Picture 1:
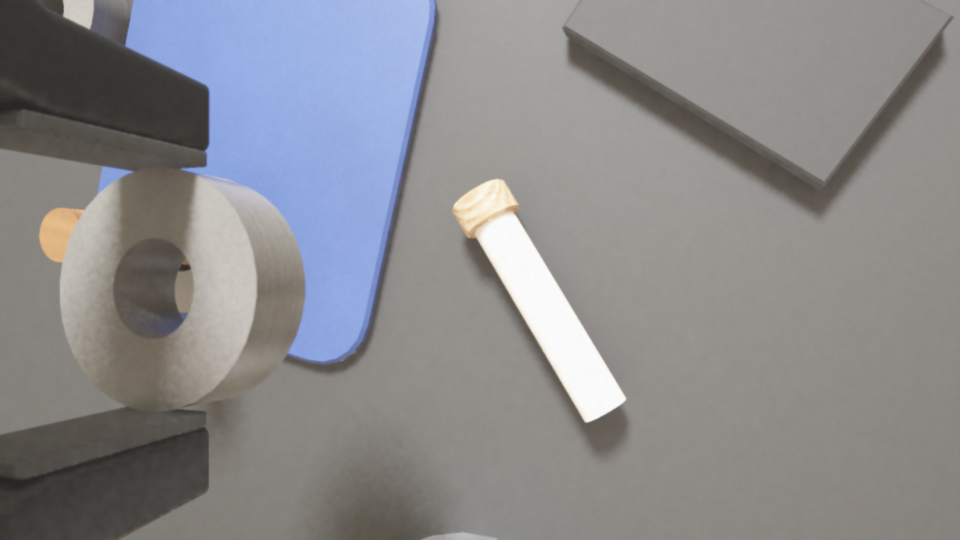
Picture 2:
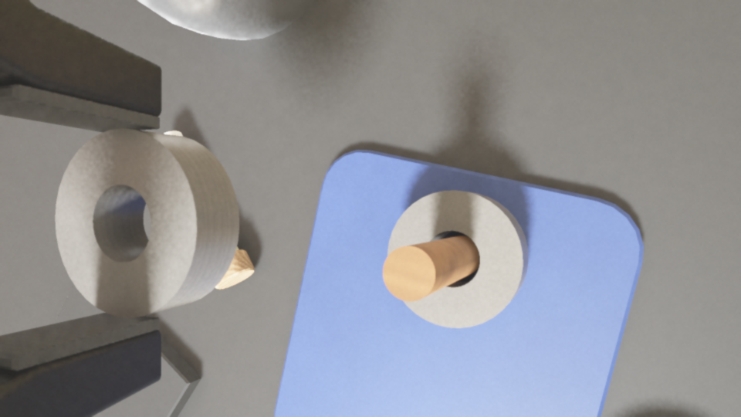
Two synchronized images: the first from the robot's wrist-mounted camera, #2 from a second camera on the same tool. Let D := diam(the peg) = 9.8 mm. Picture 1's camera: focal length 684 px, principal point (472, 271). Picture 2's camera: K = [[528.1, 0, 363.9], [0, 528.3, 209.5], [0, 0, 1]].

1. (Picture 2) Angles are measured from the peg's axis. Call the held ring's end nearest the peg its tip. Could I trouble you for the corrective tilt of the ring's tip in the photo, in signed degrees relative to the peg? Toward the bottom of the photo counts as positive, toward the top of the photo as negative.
+2°
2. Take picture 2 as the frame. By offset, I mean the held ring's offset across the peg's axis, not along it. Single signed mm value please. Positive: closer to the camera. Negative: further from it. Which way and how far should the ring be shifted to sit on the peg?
41.3
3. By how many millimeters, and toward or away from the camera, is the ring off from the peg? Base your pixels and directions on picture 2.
41.3 mm away from the camera.
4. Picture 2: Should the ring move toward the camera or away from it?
toward
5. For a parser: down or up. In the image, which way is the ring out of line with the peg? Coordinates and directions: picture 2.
up
